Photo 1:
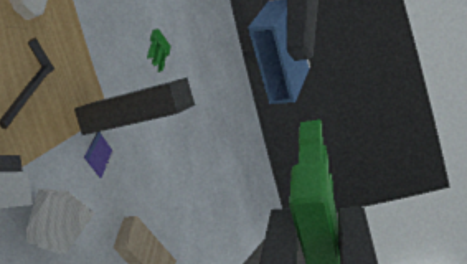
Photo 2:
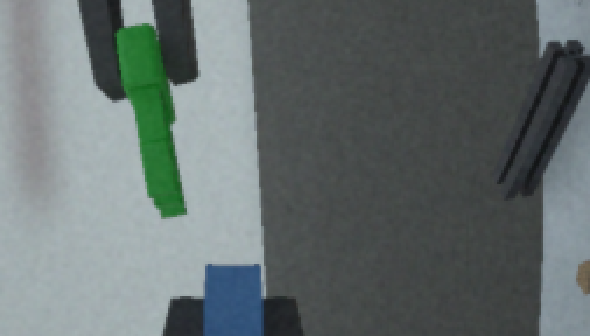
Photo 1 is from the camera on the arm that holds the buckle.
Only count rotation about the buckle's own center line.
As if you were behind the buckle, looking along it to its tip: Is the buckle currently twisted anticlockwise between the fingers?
yes

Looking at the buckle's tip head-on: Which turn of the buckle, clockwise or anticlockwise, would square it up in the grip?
anticlockwise

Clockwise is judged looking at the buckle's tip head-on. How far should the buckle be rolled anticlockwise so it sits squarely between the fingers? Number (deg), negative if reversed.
8.8
